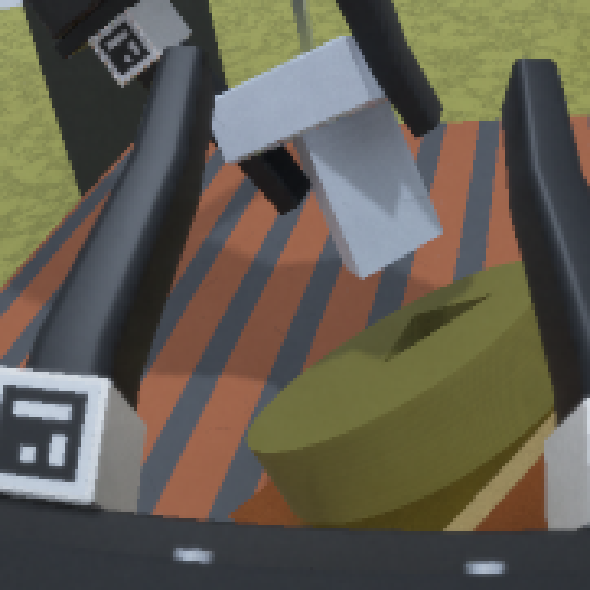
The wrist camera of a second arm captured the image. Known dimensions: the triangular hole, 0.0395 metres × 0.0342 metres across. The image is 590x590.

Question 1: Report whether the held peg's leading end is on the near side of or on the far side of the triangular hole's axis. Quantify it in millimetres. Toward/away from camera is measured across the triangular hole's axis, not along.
Unclear from this view: probably between 20.0 mm to the near side and 2.0 mm to the near side. I'd look again from closer, or from another side.
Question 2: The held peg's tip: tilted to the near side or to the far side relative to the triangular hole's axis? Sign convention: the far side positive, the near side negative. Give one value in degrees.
1
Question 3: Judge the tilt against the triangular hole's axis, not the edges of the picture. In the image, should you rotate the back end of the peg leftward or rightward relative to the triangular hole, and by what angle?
Leftward, 8°
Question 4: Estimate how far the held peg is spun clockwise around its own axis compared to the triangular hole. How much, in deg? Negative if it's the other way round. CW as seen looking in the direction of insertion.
-31
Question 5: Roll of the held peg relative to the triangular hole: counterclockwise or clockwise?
counterclockwise
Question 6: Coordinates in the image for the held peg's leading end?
[383, 259]
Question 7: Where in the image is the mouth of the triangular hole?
[429, 324]
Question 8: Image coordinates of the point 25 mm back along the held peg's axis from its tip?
[351, 181]
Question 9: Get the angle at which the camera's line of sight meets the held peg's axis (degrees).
81°
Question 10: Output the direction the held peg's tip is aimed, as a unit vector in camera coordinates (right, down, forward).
[0.39, 0.92, 0.02]
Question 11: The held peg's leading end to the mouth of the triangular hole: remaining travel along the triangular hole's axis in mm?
25.5 mm
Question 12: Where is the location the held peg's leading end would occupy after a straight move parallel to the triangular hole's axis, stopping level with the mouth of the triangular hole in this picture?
[427, 331]
